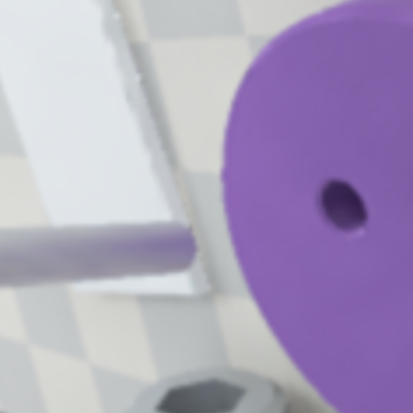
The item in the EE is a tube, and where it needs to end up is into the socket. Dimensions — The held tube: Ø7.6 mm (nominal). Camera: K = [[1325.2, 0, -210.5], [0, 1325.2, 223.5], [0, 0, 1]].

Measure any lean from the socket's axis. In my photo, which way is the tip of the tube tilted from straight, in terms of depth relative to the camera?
Away from the camera
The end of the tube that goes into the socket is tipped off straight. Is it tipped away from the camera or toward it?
away
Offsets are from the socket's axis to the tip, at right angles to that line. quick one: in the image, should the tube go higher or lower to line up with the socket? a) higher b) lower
b
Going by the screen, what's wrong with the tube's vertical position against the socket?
It's high
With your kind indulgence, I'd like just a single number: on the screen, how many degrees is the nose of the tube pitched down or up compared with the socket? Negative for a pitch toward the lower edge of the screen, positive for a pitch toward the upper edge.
-13°
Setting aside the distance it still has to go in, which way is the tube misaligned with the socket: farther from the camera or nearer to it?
Farther
